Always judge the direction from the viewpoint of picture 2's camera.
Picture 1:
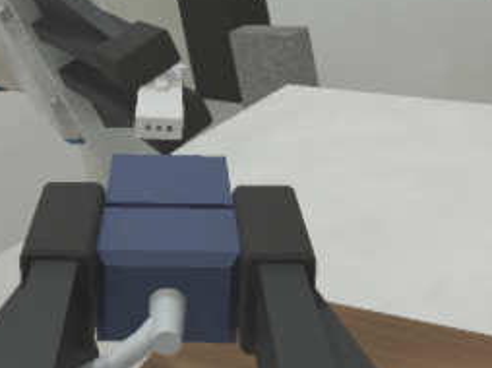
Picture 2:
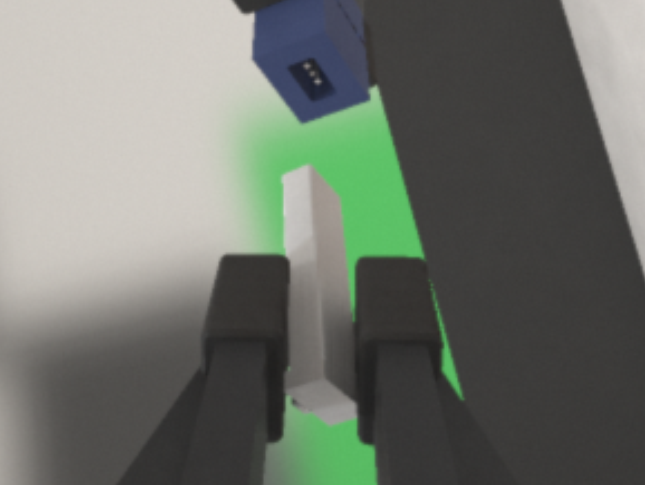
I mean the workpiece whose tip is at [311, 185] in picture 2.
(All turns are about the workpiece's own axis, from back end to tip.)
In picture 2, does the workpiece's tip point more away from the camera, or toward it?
away
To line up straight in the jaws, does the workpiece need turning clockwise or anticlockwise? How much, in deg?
29 degrees clockwise
